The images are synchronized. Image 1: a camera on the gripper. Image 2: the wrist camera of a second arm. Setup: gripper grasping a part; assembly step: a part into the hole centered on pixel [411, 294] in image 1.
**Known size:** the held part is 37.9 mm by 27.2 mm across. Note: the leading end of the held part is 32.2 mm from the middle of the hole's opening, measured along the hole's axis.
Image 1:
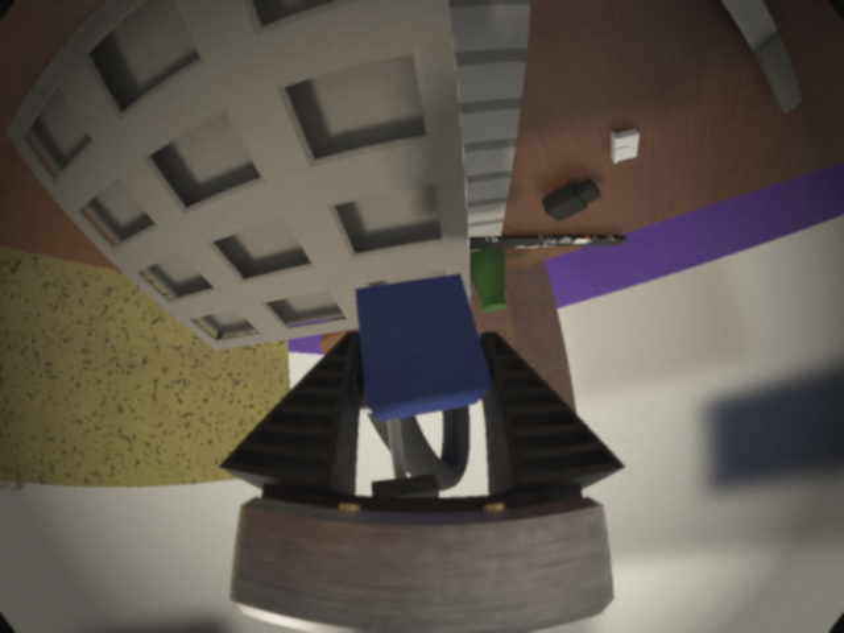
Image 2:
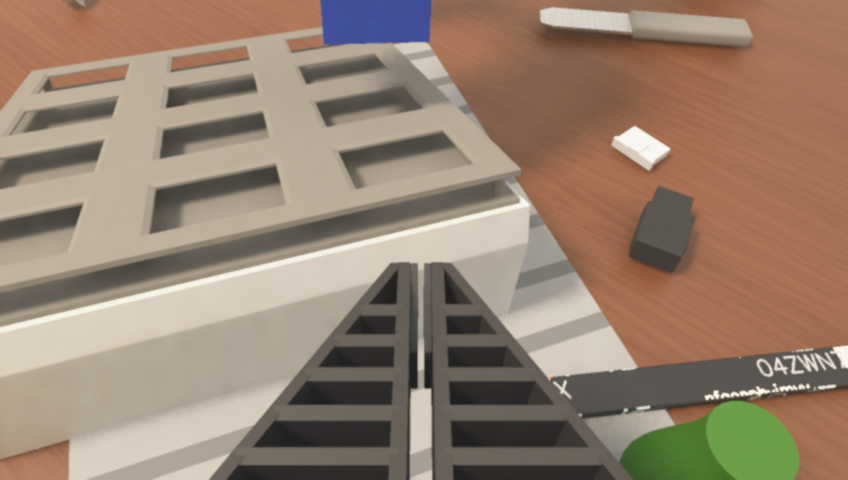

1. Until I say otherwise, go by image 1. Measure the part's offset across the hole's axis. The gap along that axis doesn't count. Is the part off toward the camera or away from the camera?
toward the camera

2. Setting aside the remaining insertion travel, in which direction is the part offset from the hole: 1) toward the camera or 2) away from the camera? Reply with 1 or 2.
1

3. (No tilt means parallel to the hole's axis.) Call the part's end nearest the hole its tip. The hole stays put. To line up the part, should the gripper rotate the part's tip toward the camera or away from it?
Rotate the tip 4° away from the camera.

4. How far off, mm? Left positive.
1.5 mm

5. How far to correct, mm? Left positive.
-1.5 mm

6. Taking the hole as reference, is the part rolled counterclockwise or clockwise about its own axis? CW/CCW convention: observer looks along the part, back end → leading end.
clockwise

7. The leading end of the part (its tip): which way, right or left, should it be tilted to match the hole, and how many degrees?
Right, 5°

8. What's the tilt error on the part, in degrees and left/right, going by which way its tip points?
5° left

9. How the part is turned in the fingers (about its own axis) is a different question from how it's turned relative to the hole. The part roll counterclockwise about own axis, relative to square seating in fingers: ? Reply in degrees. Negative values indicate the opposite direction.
-1
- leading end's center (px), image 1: (409, 300)
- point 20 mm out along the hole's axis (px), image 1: (414, 325)
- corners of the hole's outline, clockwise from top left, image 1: (368, 284), (446, 271), (450, 303), (382, 314)
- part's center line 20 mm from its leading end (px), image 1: (418, 347)
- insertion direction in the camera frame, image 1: [-0.09, -0.84, 0.53]
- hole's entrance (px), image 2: (402, 154)
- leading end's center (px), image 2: (373, 30)
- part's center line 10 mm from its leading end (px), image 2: (373, 3)
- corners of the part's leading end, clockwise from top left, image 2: (321, 20), (417, 18), (429, 42), (323, 44)
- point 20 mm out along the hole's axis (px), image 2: (397, 100)
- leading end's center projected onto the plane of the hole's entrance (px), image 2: (382, 111)
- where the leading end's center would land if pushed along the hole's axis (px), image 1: (404, 242)

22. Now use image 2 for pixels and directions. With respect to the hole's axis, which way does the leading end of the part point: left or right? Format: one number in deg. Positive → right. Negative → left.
-5

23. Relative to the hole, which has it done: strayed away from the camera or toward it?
away
